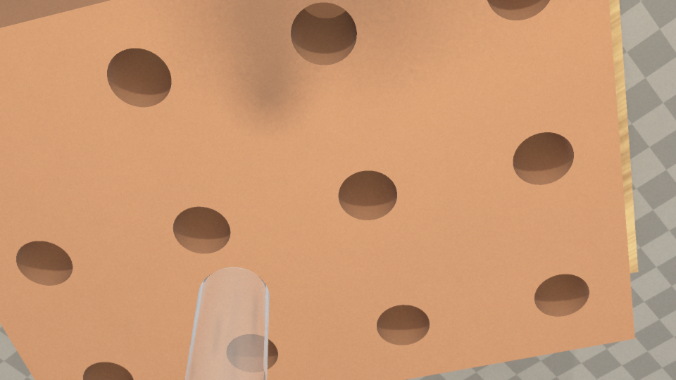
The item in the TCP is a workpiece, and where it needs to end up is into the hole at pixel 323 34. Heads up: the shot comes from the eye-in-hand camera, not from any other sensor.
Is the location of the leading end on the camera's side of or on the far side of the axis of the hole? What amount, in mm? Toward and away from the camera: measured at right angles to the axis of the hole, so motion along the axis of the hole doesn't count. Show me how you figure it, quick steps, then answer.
Leading end at (234, 293), hole at (323, 34)
Gap along the axis ≈ 35.7 mm
Pushed straight in, it lands at (254, 174)
Its miss has a component of 147.3 px away from the camera
Scale that way ≈ 4.95 px/mm
Offset = 147.3 / 4.95 = 29.8 mm
=> Far side, 29.8 mm
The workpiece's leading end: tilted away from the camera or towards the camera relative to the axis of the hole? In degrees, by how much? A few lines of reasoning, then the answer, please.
If it were straight, the workpiece would be seen about 40° from end-on
It's seen about 38° from end-on
Its tail end leans 40 - 38 = 2° towards the camera, so its leading end points away from the camera
=> Away, 2°
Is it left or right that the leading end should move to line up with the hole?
Right
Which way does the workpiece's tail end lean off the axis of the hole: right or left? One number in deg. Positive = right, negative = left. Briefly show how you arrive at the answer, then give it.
Leading end at (234, 293)
10 mm back along its center line: (230, 335)
If it were straight, that would be at (226, 337)
The difference has a component of 3.6 px right
At about 7.03 px/mm, that's 3.6 / 7.03 = 0.5 mm
Its tail end leans asin(0.5 / 10) = 3° that way, so its leading end points left
=> 3
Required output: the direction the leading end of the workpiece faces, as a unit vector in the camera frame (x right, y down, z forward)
[-0.05, -0.51, 0.86]
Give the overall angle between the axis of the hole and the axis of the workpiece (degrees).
3°
